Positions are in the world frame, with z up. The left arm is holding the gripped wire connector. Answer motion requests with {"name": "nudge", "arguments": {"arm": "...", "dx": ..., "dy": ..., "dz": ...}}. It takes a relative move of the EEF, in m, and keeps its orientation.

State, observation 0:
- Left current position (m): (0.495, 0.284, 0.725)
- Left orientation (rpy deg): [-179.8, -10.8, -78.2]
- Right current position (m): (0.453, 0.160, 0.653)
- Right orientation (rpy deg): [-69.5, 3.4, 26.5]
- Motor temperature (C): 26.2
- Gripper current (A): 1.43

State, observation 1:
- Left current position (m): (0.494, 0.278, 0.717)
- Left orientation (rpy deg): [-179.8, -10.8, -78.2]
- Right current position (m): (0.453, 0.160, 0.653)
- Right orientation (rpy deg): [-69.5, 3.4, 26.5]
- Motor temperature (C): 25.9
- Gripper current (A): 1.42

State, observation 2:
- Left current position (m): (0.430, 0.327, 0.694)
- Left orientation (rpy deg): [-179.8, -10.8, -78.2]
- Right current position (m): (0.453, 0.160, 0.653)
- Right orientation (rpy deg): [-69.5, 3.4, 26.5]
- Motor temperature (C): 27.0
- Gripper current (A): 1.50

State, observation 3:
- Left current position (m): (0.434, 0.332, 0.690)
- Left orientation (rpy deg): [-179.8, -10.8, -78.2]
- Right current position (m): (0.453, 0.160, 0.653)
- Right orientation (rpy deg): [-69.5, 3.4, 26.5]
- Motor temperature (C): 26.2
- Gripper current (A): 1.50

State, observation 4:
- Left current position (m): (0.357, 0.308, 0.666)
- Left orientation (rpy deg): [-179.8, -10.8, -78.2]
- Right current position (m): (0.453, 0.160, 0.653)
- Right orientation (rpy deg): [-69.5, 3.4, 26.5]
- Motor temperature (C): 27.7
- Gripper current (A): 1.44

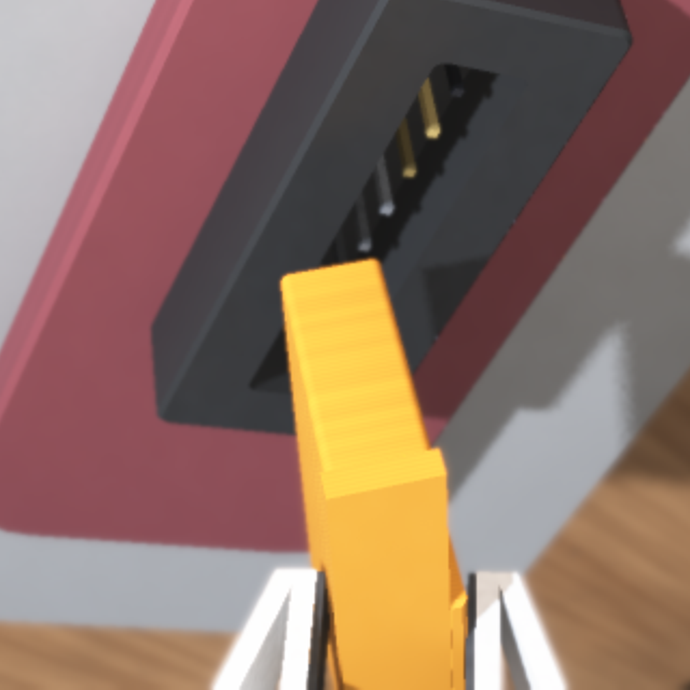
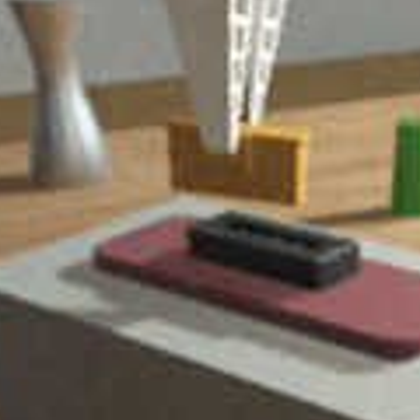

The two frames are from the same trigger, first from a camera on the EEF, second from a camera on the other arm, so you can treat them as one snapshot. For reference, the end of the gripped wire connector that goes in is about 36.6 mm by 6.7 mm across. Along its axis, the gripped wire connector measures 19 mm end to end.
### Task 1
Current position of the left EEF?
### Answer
(0.357, 0.308, 0.666)
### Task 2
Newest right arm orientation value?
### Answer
[-69.5, 3.4, 26.5]
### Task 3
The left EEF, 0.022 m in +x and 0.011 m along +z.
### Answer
{"name": "nudge", "arguments": {"arm": "left", "dx": 0.022, "dy": 0.000, "dz": 0.011}}
